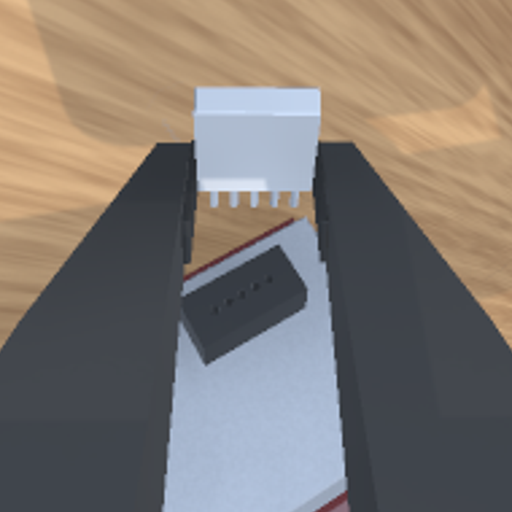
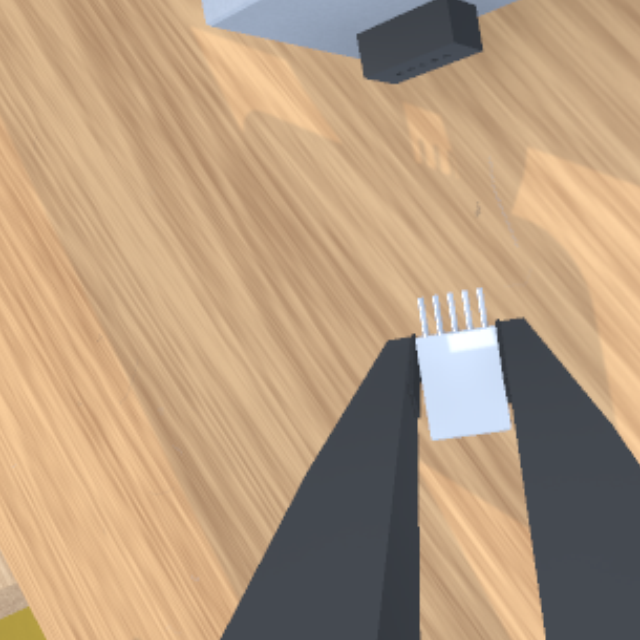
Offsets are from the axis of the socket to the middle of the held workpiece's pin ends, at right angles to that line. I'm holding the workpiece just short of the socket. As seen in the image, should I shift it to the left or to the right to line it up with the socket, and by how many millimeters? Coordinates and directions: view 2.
To the right, 2.0 mm
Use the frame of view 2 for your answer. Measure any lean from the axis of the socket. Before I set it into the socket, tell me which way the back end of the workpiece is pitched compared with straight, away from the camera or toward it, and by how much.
Toward the camera by 2°
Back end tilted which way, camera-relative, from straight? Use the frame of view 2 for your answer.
Toward the camera.
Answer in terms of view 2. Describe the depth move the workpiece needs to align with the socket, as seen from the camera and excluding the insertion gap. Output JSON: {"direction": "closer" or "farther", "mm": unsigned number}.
{"direction": "farther", "mm": 5.1}
